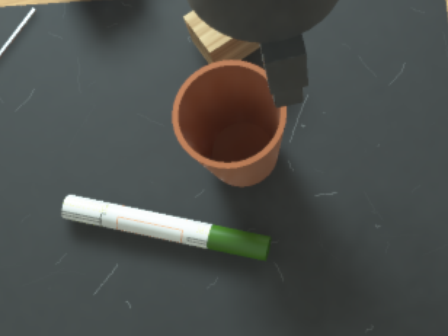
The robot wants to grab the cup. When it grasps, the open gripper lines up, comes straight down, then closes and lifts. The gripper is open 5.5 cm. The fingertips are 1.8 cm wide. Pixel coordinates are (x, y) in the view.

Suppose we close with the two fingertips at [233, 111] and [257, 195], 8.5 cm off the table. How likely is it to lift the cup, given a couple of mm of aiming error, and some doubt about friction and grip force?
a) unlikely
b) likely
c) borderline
c
